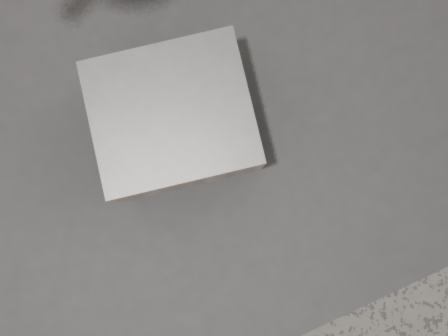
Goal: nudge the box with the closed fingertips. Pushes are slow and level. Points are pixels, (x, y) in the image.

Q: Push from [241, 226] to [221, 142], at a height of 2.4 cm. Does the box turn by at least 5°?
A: Yes
